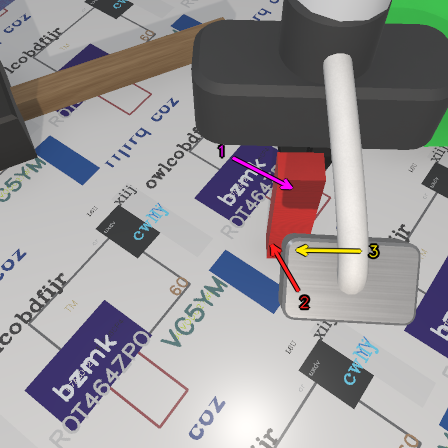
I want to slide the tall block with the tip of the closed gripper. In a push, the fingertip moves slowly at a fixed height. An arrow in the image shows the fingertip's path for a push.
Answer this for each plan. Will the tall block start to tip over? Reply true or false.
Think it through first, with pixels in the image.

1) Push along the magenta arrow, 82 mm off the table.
Center of mass: (291, 211)
Path: (233, 158) to (290, 187)
The push is 82 mm up, and the edge of the base is 16 mm past the center of mass.
Tipping takes table friction over about 0.2, and most tables have more.
Answer: true
